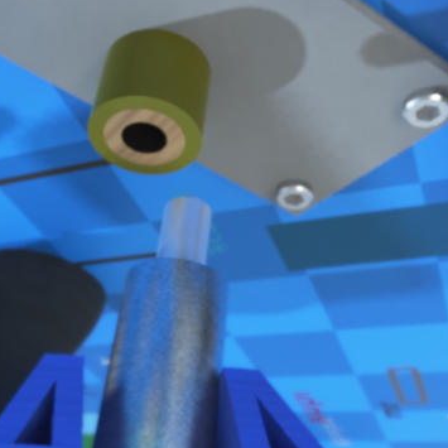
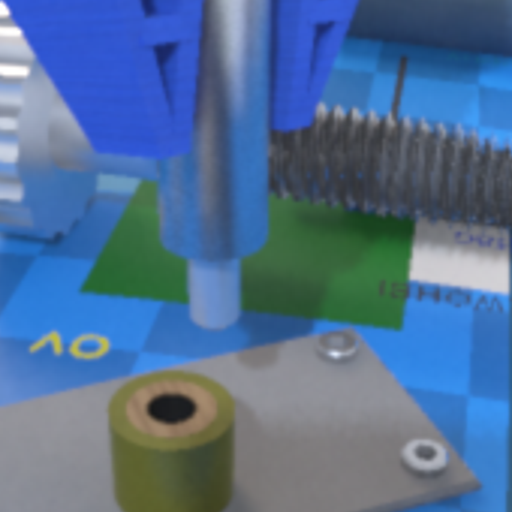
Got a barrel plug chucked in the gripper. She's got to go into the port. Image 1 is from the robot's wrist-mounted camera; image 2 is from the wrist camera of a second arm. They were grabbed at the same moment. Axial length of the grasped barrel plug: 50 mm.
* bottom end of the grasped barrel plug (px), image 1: (188, 206)
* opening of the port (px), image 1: (144, 138)
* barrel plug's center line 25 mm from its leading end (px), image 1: (158, 410)
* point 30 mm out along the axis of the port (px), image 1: (99, 360)
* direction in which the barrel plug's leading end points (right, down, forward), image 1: [0.16, -0.80, 0.58]
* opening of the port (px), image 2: (171, 408)
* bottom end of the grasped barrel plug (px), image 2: (214, 319)
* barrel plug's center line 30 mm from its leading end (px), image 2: (211, 67)
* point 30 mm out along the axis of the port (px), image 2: (165, 168)
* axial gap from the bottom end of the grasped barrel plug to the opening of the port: 8.9 mm
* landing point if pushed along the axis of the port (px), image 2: (214, 383)
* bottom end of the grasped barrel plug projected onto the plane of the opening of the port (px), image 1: (196, 149)
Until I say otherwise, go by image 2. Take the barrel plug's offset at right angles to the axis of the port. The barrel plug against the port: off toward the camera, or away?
away
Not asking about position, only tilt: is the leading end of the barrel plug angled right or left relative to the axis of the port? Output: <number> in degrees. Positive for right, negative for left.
1
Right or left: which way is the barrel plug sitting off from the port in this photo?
right
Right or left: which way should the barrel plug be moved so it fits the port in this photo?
left
